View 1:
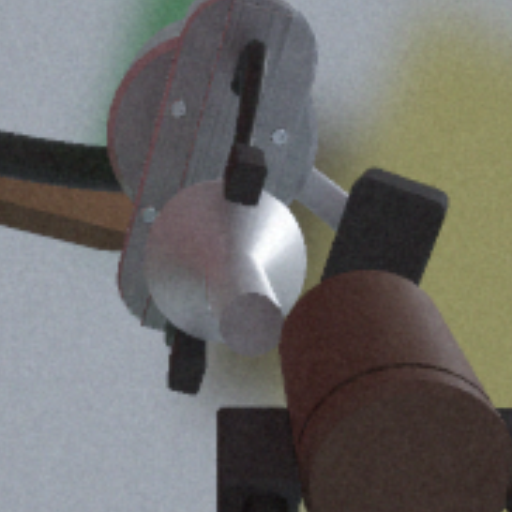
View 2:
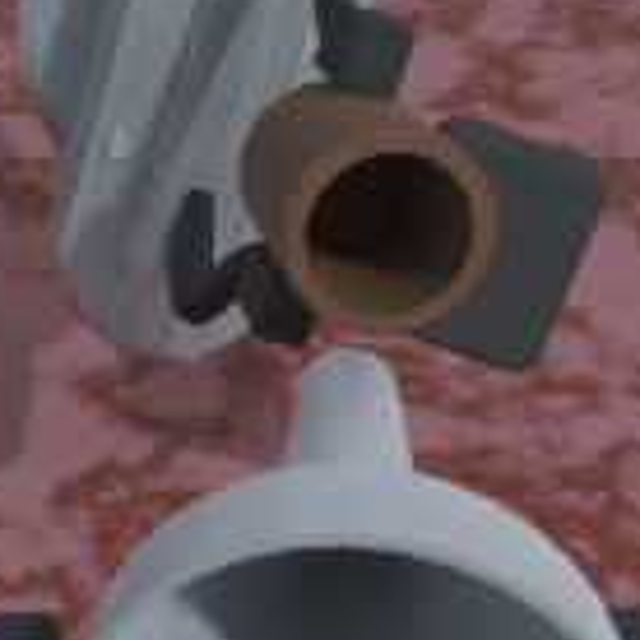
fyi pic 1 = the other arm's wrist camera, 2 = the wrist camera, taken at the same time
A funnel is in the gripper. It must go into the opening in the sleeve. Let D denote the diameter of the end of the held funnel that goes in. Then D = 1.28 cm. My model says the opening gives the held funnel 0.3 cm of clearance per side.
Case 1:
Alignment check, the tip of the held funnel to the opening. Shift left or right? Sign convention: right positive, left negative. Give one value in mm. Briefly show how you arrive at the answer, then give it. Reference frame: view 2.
Tip at [347, 392], opening at [389, 235]
Gap along the axis ≈ 11.6 mm
Pushed straight in, it lands at [324, 354]
Its miss has a component of 54.9 px left
Scale that way ≈ 8.92 px/mm
Offset = 54.9 / 8.92 = 6.2 mm
=> +6.2
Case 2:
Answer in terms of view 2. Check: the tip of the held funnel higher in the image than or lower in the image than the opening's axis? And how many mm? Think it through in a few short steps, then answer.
Tip at [347, 392], opening at [389, 235]
Gap along the axis ≈ 11.6 mm
Pushed straight in, it lands at [324, 354]
Its miss has a component of 120.1 px toward the bottom of the picture
Scale that way ≈ 8.53 px/mm
Offset = 120.1 / 8.53 = 14.1 mm
=> 14.1 mm lower
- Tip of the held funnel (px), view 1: [252, 324]
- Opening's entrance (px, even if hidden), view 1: [361, 346]
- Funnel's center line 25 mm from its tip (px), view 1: [238, 293]
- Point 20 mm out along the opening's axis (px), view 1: [342, 290]
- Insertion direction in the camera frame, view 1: [0.00, 0.32, -0.95]
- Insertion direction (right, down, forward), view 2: [-0.01, -0.33, 0.95]
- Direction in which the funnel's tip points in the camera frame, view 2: [0.21, -0.31, 0.93]
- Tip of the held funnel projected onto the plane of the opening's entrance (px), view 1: [255, 359]
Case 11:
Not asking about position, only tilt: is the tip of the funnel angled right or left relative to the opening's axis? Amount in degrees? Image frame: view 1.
6° right
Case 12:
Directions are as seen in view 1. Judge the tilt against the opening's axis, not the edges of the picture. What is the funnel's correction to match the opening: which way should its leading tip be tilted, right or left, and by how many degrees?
Left, 6 degrees
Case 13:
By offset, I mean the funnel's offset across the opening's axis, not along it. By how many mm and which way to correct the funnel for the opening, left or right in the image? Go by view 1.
15.3 mm right
